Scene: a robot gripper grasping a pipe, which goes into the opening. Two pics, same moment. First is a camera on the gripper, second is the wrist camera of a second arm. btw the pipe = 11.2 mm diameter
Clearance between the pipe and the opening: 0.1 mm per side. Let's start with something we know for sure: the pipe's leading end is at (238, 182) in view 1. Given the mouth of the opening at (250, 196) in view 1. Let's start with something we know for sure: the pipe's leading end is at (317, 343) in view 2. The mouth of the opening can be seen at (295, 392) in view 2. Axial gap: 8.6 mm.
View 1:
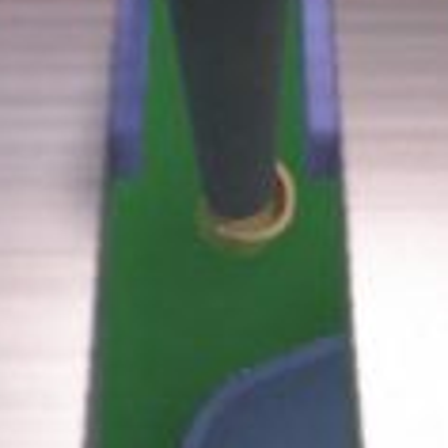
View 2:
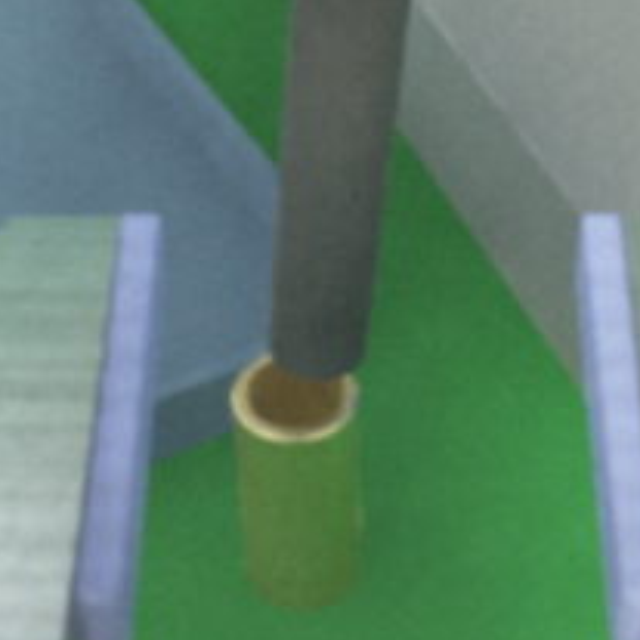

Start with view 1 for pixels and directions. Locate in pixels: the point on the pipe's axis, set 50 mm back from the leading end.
(233, 102)
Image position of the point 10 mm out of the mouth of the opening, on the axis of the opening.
(256, 188)
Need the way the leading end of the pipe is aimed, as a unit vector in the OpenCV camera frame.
[0.02, 0.33, 0.94]
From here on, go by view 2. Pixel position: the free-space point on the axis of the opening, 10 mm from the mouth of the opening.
(292, 330)
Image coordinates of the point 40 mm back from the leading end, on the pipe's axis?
(344, 67)
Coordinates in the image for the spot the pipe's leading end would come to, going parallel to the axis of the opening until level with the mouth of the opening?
(319, 395)
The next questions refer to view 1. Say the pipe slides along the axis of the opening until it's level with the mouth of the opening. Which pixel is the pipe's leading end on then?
(234, 189)
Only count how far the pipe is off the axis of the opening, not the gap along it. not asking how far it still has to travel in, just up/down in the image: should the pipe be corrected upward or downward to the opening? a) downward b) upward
a
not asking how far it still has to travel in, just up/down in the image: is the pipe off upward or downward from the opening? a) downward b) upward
b
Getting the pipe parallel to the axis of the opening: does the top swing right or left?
Right
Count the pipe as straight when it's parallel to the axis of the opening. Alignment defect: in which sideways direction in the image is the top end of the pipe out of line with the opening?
Left
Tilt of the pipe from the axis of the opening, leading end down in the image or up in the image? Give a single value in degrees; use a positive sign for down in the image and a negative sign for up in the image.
+4
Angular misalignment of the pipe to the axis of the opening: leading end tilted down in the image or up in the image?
Down
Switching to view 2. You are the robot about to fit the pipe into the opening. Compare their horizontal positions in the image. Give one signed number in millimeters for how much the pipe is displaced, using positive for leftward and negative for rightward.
-2.7 mm
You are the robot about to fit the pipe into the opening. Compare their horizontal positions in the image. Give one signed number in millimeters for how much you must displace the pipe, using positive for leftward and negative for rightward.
+2.7 mm
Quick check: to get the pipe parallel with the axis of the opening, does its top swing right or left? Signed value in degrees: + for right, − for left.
-5
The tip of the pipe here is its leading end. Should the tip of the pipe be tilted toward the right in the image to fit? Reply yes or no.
yes
